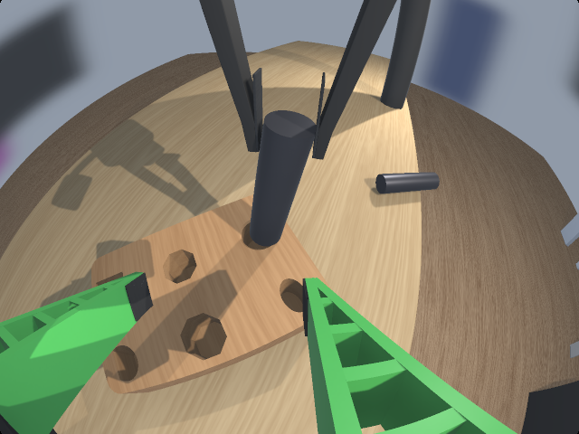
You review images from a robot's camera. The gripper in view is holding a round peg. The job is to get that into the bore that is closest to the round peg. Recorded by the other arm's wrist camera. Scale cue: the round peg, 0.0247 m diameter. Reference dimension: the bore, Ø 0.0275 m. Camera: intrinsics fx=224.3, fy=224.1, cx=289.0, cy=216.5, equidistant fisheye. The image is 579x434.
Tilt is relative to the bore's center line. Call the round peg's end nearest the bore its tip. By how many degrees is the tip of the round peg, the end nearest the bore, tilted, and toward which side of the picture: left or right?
9° to the left

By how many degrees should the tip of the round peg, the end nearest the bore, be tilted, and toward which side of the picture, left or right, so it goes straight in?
9° to the right

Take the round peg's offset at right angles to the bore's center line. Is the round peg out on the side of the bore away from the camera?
No

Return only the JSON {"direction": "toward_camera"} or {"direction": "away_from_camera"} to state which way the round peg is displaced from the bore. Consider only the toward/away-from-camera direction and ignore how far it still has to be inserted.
{"direction": "toward_camera"}

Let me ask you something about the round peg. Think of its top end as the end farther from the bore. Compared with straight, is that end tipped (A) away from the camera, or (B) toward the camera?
B

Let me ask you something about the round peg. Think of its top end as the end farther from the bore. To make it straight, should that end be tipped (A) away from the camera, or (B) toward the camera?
A

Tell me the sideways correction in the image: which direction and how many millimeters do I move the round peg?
Left, 5 mm
